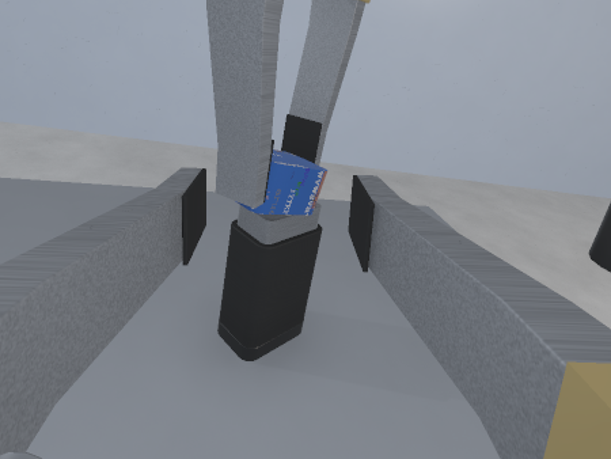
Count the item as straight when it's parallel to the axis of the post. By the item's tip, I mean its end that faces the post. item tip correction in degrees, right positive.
9.6
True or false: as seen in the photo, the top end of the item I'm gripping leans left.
False
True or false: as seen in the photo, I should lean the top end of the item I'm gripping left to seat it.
True
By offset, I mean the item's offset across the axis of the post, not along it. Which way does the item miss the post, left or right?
left
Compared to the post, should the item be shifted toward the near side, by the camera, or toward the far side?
Toward the far side, 22.4 mm.
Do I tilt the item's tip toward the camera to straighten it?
No.
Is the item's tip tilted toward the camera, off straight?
Yes.
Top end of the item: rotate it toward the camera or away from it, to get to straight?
Toward
